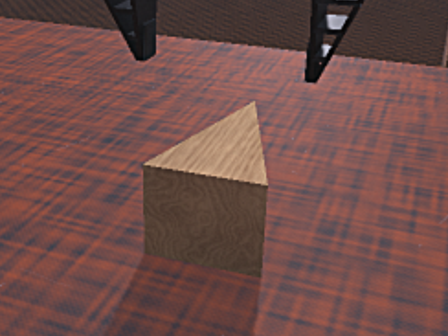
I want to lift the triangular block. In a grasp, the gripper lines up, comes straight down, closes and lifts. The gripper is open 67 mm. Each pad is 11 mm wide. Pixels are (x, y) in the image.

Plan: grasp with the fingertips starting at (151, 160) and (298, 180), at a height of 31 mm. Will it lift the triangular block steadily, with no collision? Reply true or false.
true
